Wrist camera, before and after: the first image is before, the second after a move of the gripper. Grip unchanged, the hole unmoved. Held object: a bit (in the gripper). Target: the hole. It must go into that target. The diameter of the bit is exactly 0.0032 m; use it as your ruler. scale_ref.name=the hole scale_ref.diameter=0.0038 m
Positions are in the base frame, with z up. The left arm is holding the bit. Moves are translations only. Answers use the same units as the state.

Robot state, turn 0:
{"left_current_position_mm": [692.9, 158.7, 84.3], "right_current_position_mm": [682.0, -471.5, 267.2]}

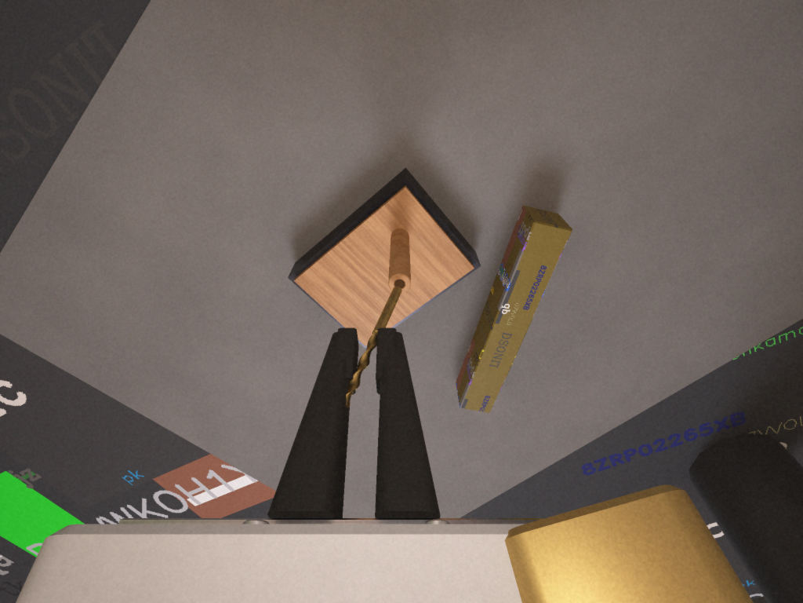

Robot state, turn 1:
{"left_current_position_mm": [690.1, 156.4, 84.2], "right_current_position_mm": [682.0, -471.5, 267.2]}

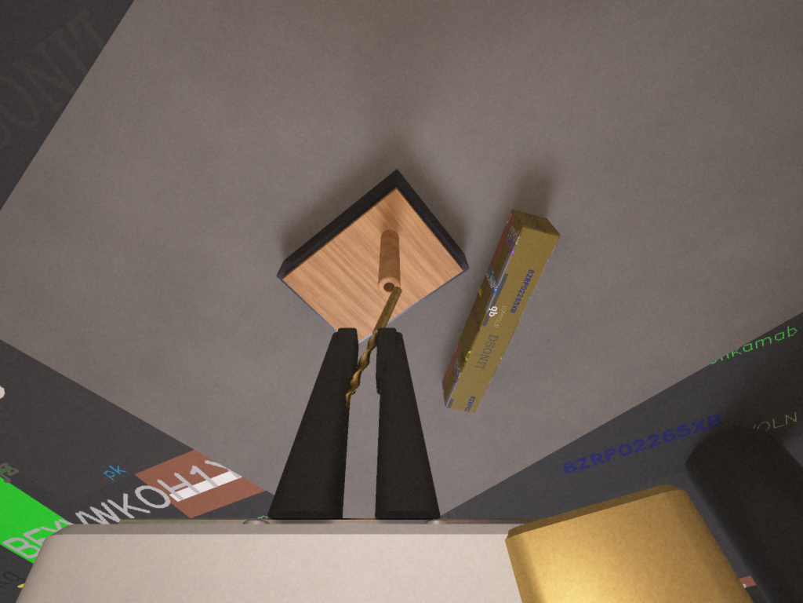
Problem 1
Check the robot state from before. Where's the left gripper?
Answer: [690.1, 156.4, 84.2]
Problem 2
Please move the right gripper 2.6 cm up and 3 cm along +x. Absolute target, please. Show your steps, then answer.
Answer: Now at [682.0, -471.5, 267.2]
Move by [30.0, 0.0, 26.0]
x: 682.0 + 30.0 = 712.0
y: -471.5 + 0.0 = -471.5
z: 267.2 + 26.0 = 293.2
So: [712.0, -471.5, 293.2]
